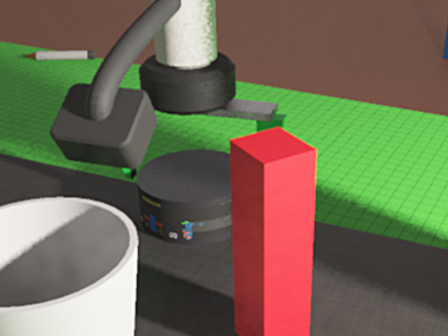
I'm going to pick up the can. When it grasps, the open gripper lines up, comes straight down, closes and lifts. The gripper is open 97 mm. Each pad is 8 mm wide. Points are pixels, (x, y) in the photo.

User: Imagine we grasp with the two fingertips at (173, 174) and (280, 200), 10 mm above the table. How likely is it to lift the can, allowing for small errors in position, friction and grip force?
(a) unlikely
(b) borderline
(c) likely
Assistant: a
